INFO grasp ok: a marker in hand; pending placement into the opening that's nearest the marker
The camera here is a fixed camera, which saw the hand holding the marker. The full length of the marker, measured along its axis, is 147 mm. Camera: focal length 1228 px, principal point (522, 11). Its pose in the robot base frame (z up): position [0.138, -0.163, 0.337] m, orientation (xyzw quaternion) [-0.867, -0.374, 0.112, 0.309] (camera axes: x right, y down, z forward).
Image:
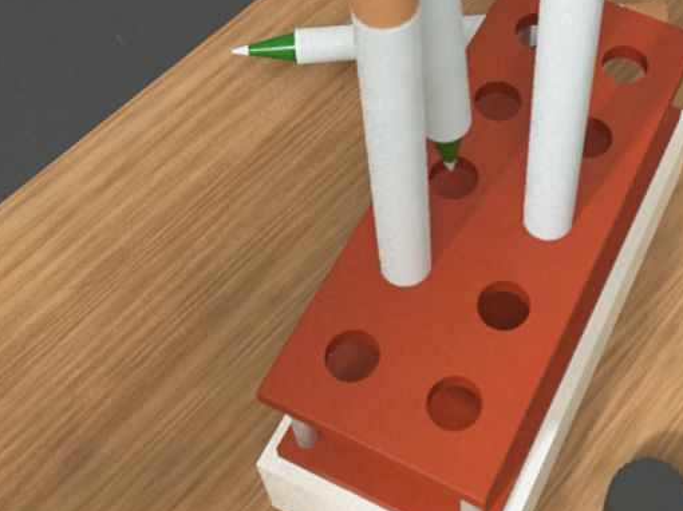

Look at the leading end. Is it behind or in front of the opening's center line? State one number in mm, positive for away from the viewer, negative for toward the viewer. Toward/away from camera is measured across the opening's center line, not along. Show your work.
Leading end at (450, 168), opening at (454, 177)
Gap along the axis ≈ 9.9 mm
Pushed straight in, it lands at (451, 189)
Its miss has a component of 11.7 px toward the viewer
Scale that way ≈ 3.56 px/mm
Offset = 11.7 / 3.56 = 3.3 mm
Answer: -3.3
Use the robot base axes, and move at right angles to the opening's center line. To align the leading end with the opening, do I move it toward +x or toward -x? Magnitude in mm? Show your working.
Move to the right ≈ 0.7 mm, along [0.66, 0.75, 0.00]
Move away from the viewer ≈ 3.3 mm, along [-0.75, 0.66, 0.00]
x: 0.7 × 0.66 + 3.3 × -0.75 = -2.0 mm
Answer: 2.0 mm -x
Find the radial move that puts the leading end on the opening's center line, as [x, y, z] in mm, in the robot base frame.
[-2.0, 2.7, 0.0]
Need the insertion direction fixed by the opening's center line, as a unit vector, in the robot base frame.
[0.00, 0.00, -1.00]
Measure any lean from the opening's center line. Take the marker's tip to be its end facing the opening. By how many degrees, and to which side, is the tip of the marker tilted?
3° to the right
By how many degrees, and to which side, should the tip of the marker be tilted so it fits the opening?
3° to the left
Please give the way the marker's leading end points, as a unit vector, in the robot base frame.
[0.03, 0.04, -1.00]
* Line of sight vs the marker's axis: 31 deg
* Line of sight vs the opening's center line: 31 deg
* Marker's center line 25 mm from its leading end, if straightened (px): (450, 109)
